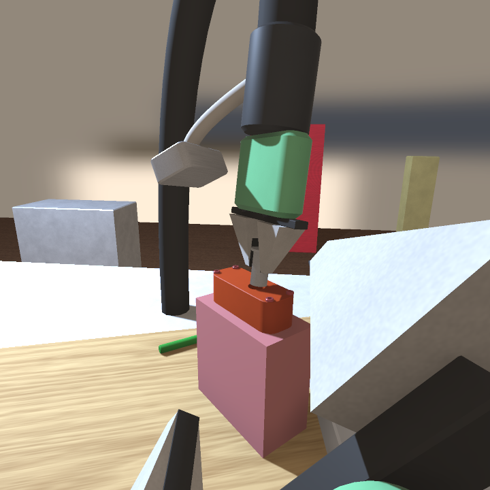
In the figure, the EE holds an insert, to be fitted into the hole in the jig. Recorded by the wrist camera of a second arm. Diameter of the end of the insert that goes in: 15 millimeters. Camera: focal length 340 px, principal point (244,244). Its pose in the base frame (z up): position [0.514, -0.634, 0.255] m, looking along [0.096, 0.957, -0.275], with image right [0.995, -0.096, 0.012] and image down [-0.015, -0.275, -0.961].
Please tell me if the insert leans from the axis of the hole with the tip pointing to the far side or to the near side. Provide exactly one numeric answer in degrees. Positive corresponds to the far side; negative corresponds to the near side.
-6

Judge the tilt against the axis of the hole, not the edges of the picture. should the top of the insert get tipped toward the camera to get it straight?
yes

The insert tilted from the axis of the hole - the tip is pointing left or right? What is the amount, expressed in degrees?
left, 5 degrees

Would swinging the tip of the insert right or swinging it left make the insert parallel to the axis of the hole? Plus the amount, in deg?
right, 5 degrees

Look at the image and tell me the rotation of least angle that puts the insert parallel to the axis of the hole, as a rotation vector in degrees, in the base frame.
[6, -6, 0]

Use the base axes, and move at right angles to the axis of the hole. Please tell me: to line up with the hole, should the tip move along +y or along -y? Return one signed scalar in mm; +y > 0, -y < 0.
2.6

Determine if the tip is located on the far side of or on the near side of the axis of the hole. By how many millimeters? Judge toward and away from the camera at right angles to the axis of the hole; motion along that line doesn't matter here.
Hard to tell from this view: somewhere between 10.0 mm to the near side and 1.0 mm to the far side. I'd look again from closer, or from another side.

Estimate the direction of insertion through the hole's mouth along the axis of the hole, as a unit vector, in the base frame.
[0.00, 0.00, -1.00]
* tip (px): (258,284)
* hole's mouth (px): (256,286)
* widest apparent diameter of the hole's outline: 18 px
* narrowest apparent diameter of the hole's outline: 7 px
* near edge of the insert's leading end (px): (258,286)
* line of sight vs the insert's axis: 74 degrees
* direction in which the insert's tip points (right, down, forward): [-0.11, 0.98, 0.17]
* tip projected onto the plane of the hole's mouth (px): (258,287)
